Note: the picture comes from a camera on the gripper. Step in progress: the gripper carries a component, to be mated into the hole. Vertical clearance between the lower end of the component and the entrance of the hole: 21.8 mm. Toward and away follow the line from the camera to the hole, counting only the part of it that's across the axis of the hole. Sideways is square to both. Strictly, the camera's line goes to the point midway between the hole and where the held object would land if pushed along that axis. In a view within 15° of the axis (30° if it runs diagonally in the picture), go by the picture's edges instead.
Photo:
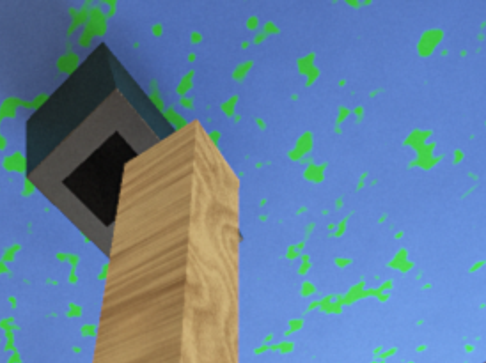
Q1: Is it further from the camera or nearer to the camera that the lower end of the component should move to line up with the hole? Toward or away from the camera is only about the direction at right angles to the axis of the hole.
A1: Further
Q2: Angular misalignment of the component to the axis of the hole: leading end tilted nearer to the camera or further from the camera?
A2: Nearer
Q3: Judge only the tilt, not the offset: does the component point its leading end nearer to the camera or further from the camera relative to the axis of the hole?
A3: Nearer
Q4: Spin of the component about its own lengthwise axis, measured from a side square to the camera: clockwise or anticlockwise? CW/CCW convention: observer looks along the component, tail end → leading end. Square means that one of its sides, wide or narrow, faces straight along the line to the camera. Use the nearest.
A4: Anticlockwise
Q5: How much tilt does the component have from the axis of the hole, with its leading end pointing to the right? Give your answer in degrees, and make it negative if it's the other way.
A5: 14.1
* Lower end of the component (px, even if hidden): [181, 170]
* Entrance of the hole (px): [111, 181]
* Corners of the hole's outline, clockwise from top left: [61, 181], [116, 130], [161, 181], [106, 227]
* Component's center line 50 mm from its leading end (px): [170, 309]
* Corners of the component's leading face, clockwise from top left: [128, 163], [195, 120], [236, 178], [169, 214]
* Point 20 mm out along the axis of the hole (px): [117, 213]
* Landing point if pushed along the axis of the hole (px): [168, 138]
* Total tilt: 15.6°
